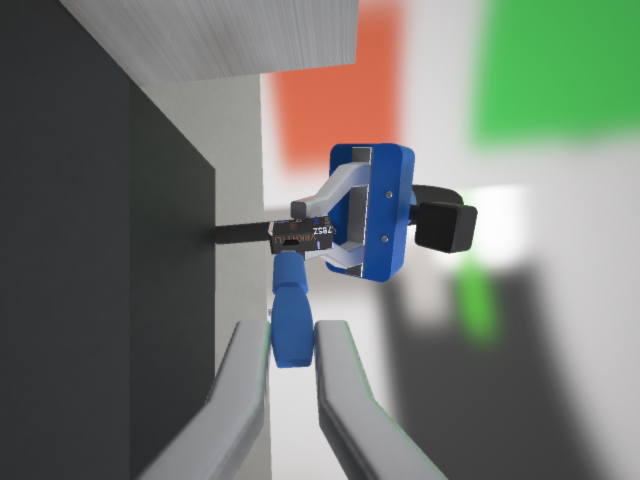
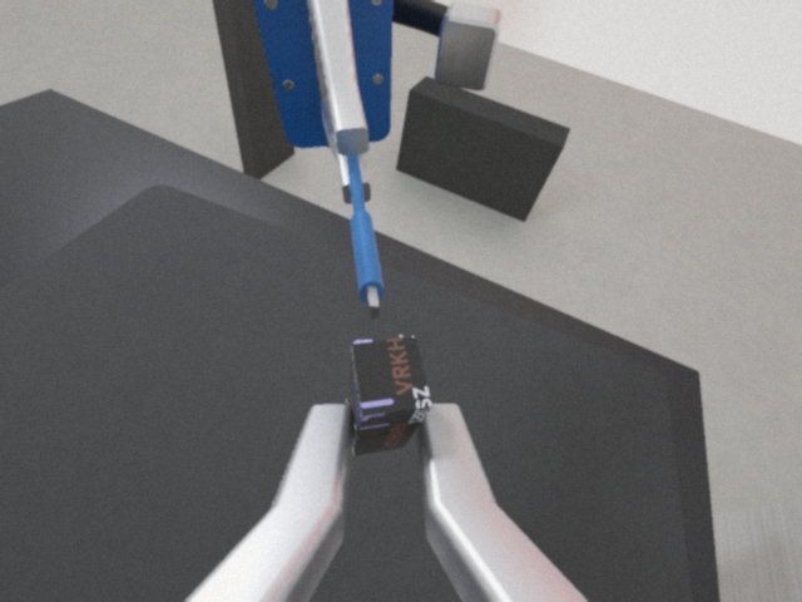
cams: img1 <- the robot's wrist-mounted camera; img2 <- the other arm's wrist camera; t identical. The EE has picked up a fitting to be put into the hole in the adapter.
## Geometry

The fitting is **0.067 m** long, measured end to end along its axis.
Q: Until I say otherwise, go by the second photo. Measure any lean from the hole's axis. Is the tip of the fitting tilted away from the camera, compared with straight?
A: Yes

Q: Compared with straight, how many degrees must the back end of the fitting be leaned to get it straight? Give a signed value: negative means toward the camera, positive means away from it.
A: +2°

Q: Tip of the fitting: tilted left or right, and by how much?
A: Left by 2°

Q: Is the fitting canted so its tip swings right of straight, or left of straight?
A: Left

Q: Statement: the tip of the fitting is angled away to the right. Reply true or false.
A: false

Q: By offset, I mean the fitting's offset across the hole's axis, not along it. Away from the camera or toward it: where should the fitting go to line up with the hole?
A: Toward it

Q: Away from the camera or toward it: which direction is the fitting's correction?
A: Toward the camera.

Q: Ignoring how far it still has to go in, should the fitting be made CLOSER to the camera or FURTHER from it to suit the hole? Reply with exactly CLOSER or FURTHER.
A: CLOSER

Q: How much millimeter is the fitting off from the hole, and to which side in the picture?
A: 3.2 mm to the right

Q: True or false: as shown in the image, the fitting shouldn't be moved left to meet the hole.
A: False

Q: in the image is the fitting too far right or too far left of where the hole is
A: too far right
